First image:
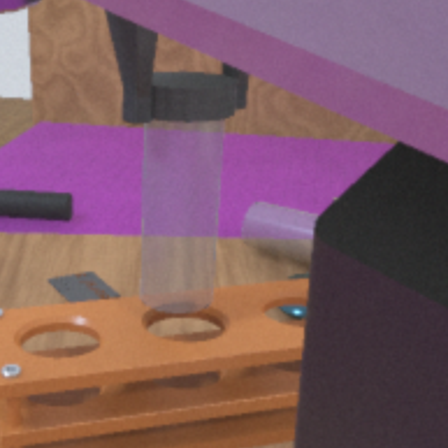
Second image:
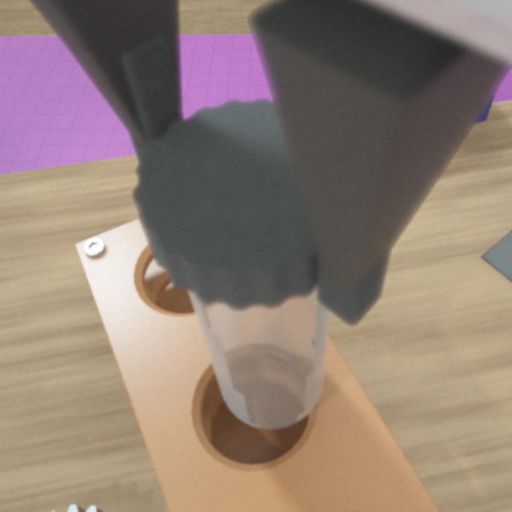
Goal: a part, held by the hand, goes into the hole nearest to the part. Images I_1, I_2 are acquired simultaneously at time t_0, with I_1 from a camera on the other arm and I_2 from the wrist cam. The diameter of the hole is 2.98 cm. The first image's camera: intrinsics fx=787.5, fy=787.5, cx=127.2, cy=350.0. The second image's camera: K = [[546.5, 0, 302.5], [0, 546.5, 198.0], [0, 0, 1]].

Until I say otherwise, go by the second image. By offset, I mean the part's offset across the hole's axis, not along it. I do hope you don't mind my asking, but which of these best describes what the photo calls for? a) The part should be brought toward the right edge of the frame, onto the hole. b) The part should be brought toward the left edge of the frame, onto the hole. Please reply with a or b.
b
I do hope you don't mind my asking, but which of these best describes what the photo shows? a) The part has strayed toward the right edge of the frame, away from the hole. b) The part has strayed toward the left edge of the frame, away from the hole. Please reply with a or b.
a
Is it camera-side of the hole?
No.
